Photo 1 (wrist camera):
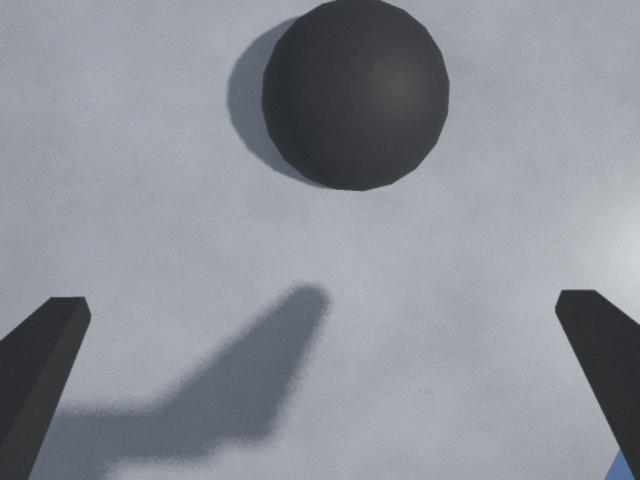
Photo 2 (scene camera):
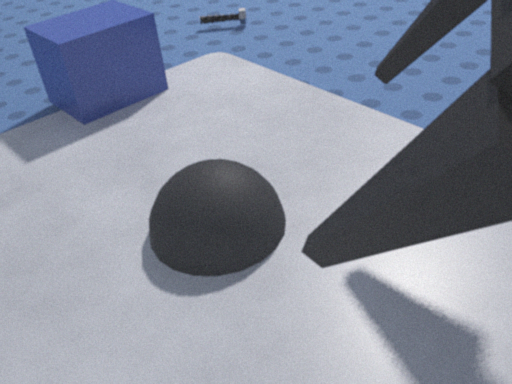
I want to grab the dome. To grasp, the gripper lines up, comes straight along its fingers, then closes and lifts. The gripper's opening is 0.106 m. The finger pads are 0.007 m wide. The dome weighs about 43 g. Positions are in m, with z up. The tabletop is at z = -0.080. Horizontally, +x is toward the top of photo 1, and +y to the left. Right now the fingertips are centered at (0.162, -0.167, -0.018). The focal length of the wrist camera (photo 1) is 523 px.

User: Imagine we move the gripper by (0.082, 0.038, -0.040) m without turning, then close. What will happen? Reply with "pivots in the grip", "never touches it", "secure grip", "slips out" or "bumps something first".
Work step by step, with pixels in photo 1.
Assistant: Open fingertips: (24, 26) and (370, 25)
Their height above the table: 0.022 m
Way in: a finger hits the dome at (375, 49).
Answer: bumps something first

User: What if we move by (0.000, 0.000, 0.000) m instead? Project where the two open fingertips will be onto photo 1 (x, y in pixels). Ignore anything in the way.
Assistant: (86, 305) and (555, 298)
